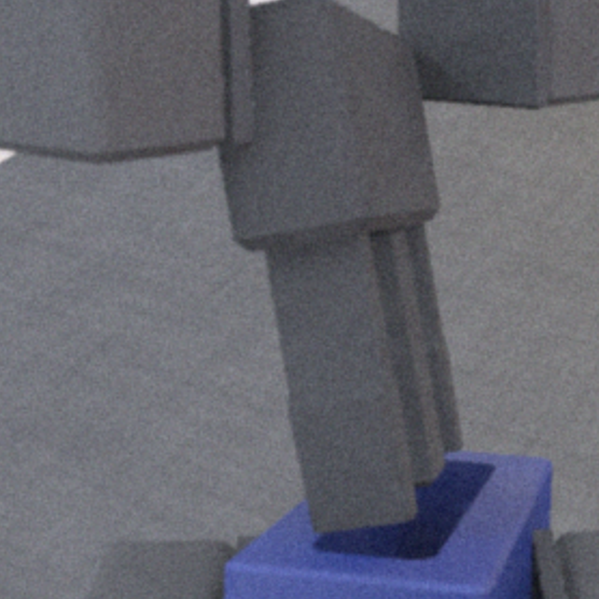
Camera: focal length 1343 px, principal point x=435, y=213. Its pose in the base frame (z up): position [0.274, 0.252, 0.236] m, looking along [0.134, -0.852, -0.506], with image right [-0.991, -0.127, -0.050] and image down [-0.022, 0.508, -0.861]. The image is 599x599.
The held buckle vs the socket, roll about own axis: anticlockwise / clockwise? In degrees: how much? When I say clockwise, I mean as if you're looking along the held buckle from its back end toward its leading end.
Anticlockwise, 2 deg
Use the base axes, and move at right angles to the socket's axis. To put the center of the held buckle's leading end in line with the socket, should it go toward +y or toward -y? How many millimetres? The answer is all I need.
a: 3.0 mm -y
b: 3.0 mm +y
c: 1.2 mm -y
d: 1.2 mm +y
d
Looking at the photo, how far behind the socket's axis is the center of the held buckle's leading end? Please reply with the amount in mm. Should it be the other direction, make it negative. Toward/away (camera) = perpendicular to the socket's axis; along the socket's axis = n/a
1.6
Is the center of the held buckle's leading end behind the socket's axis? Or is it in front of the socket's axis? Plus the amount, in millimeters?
Behind, 1.6 mm
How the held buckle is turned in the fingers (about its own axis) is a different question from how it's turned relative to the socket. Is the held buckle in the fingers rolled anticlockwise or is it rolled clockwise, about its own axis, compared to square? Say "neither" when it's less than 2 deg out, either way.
Anticlockwise
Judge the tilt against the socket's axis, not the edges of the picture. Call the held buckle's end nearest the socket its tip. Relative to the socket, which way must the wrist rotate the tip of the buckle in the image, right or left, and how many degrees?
Left, 12 degrees
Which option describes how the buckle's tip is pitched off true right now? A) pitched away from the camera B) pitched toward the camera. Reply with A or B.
B
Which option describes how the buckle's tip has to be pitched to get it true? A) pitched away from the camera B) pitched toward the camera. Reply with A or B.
A
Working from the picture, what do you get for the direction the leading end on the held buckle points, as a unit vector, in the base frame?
[-0.19, 0.48, -0.86]
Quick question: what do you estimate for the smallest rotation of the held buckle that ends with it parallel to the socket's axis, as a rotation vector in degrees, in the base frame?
[0, -11, -6]
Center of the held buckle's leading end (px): x=396, y=484
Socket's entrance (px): x=416, y=501
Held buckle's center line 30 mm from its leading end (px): x=331, y=113
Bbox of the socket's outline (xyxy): [305, 456, 499, 562]
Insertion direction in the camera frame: [-0.04, 1.00, 0.03]
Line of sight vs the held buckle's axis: 79 deg
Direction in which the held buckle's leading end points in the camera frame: [0.17, 0.98, 0.00]
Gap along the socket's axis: 0.9 mm
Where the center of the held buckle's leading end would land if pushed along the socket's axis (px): x=396, y=495
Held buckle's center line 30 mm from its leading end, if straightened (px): x=410, y=107
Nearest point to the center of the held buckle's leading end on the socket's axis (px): x=416, y=489
